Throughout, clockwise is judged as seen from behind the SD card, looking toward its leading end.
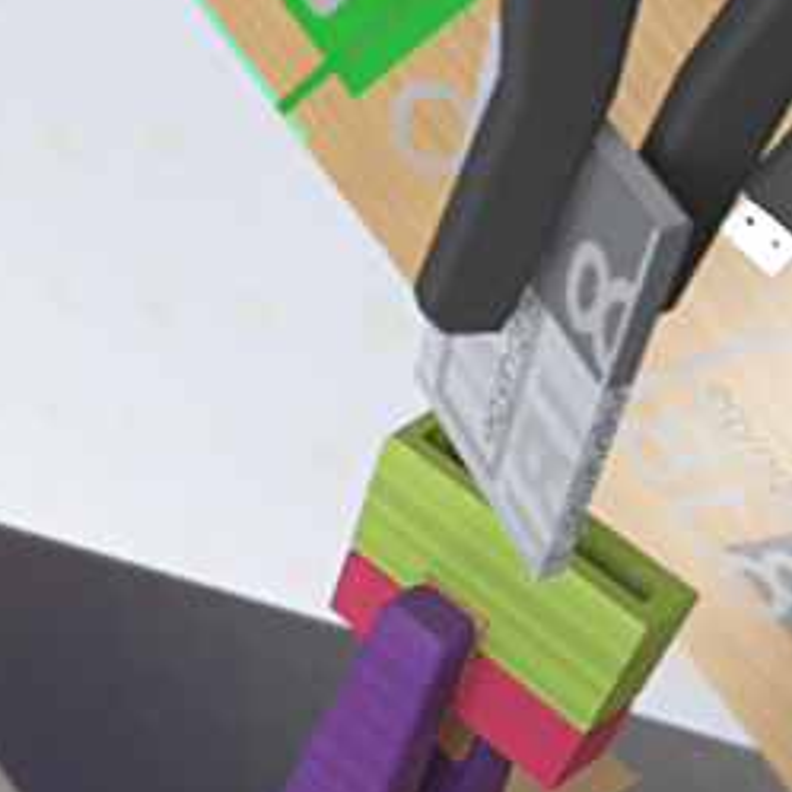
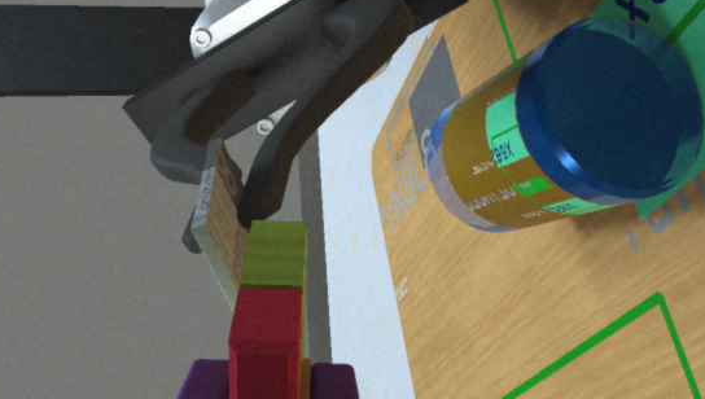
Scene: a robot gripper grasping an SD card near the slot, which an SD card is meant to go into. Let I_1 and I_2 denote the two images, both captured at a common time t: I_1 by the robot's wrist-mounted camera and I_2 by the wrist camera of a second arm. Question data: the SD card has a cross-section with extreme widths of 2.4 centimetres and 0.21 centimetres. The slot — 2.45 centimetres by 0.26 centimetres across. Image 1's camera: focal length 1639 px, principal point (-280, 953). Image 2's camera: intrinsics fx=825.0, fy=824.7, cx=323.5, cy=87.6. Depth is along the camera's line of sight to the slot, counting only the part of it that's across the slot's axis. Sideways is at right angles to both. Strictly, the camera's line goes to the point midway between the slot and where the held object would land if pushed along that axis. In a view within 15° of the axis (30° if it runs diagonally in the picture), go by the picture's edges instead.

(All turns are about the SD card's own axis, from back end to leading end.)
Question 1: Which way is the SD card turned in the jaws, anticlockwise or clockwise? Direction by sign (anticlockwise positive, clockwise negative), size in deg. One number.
11
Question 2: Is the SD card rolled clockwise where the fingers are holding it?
No
